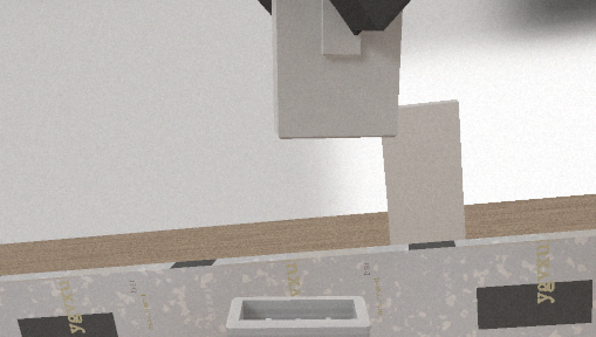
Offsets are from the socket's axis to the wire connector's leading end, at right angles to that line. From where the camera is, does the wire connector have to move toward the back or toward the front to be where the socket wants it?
front
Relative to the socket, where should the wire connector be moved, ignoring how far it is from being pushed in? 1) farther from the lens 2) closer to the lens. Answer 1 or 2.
2
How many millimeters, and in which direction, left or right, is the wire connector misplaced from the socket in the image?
4.9 mm, right
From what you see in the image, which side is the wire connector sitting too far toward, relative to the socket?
The right
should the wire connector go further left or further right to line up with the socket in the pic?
further left
